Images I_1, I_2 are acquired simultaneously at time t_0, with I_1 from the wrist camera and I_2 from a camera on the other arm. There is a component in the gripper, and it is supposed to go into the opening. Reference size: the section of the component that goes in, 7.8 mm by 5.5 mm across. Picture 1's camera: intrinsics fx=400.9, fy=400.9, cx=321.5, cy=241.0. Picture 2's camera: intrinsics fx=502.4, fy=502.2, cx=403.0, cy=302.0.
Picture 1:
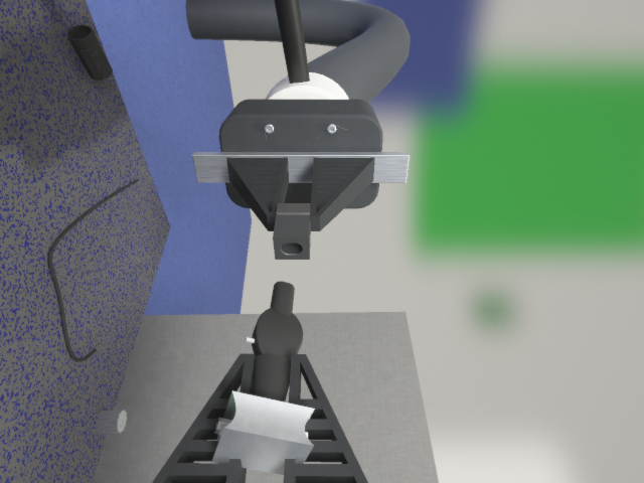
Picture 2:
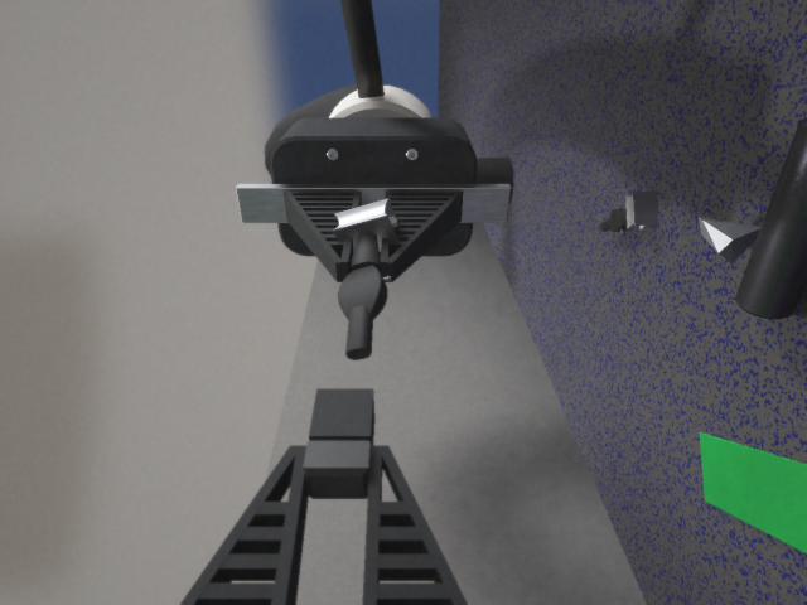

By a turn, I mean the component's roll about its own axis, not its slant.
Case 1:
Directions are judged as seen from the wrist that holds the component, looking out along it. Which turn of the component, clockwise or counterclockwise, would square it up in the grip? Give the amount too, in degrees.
19.0° counterclockwise
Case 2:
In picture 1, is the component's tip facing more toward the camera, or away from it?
away
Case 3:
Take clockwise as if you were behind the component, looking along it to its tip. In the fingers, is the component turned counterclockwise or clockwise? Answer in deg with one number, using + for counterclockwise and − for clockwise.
-19.0
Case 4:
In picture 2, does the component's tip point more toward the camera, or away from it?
toward
